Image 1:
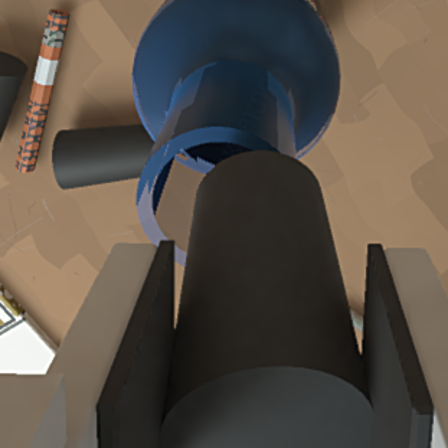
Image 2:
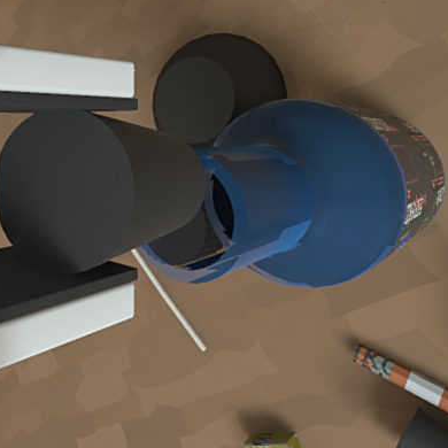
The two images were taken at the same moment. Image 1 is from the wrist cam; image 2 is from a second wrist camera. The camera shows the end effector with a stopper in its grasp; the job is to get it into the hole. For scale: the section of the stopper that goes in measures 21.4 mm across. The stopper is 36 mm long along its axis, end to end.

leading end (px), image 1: (259, 202)
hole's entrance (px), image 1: (218, 202)
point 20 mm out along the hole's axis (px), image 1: (206, 278)
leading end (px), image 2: (155, 181)
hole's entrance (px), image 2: (182, 214)
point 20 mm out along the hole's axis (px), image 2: (122, 227)
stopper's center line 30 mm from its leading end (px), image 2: (80, 187)
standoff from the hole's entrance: 5.1 mm
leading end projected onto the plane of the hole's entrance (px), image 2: (169, 180)
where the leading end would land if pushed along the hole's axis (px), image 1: (259, 186)

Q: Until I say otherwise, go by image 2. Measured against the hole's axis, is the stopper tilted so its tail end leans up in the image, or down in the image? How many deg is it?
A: 0°

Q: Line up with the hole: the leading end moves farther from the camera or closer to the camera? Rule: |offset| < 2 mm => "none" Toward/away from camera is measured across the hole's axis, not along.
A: none

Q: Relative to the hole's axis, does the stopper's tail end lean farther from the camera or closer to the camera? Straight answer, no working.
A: closer
